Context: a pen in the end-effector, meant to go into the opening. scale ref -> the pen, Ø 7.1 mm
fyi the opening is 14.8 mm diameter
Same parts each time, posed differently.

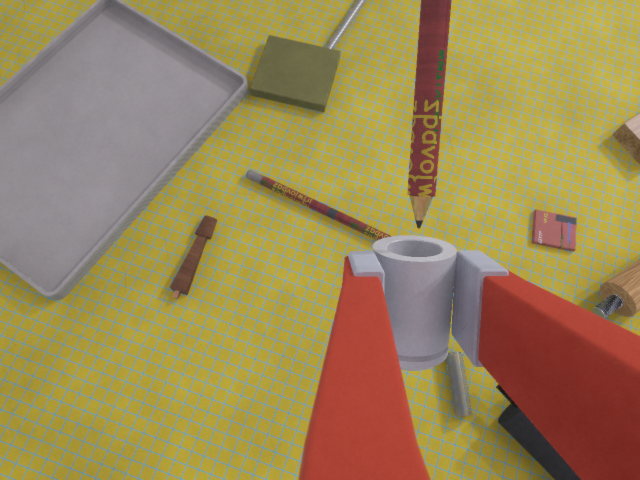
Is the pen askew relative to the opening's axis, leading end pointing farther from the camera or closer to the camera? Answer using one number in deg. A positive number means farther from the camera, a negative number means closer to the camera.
-6
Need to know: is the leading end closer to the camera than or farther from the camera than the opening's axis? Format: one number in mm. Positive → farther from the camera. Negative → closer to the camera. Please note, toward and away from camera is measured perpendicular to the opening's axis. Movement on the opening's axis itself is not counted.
-3
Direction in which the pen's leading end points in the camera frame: [-0.04, 0.98, 0.20]

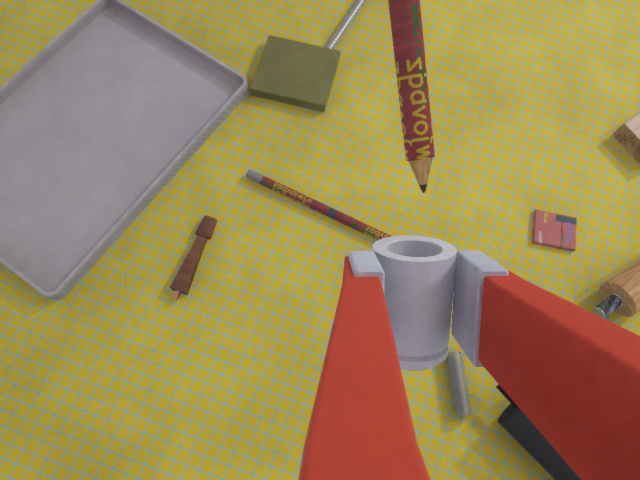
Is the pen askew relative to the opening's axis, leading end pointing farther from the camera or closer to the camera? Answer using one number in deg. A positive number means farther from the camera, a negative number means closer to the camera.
-3
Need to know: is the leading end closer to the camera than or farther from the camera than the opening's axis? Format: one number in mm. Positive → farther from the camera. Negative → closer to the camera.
-5
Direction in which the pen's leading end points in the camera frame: [0.15, 0.96, 0.22]
